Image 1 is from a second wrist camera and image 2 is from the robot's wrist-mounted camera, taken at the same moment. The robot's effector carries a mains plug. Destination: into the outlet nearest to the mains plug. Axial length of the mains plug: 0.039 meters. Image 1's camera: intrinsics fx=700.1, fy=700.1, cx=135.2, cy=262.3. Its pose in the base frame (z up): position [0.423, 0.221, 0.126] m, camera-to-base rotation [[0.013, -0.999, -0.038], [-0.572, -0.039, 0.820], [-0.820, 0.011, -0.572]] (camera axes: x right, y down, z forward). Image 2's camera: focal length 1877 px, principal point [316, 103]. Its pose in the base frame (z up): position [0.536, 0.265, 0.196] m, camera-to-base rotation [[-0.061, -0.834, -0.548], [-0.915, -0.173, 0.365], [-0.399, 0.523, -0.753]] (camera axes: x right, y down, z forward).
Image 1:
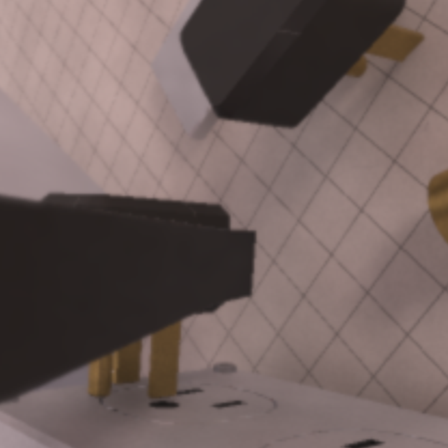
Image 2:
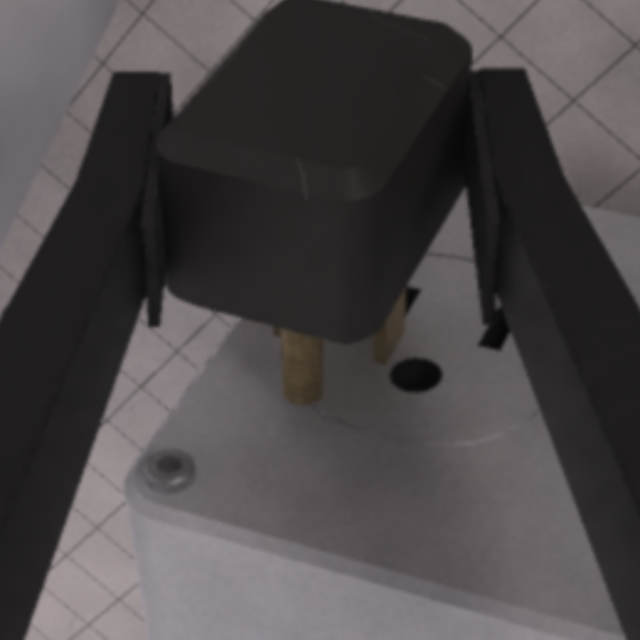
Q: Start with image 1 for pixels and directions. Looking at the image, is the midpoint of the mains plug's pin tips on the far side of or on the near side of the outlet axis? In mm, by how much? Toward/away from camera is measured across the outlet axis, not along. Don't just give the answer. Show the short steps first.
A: Image 1: tip at [123, 392], outlet at [187, 400]
Image 2: tip at [322, 362], outlet at [433, 343]
Let g be the gap along the axis, d the offset away from image 1's camera, and s the offset to the right in image 1
s ≈ -13.0 mm
In image 1 it looks 1.3 mm out along the axis: 0.97 g + 0.23 d + 0.01 s = 1.3
In image 2 it looks -13.0 mm across the axis (right is positive): -0.52 d + 0.85 s = -13.0
Solving: g = 0.6 mm, d = 3.8 mm
Answer: Far side, 3.8 mm
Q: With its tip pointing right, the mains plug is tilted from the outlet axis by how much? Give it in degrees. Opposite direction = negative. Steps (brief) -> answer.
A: Tip at [123, 392]
30 mm back along its center line: [132, 245]
If it were straight, that would be at [125, 245]
The difference has a component of 7.3 px right
At about 4.94 px/mm, that's 7.3 / 4.94 = 1.5 mm
Its back end leans asin(1.5 / 30) = 3° that way, so its tip points left
Answer: -3
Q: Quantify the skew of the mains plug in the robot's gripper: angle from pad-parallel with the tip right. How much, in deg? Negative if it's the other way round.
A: 0
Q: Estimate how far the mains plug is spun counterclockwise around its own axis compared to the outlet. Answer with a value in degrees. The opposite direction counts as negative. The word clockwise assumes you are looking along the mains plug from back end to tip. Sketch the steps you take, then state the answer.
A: Across its tip, its midline runs from [89, 396] to [155, 388]
Matched to the outlet, that would run from [88, 395] to [155, 388]
So it's rolled about 1° counterclockwise
Answer: 1
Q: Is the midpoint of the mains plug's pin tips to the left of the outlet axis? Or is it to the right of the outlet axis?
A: Left
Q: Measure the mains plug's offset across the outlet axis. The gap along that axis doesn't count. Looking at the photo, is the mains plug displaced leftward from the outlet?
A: Yes
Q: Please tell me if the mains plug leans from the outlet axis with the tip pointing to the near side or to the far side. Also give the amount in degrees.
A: Far side, 1 degree
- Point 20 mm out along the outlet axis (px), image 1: [189, 300]
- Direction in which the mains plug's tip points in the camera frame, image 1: [-0.06, 1.00, 0.06]
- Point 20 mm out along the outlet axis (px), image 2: [429, 207]
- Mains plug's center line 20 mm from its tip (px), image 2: [321, 224]
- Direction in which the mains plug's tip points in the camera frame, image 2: [0.01, 0.84, 0.54]
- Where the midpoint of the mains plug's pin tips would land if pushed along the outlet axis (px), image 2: [323, 367]
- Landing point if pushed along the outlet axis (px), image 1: [123, 395]
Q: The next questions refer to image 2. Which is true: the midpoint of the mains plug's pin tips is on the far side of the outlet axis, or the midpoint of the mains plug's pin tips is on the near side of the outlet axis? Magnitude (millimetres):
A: Near side, 3.2 mm
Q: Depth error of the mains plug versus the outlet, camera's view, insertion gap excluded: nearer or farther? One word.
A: nearer
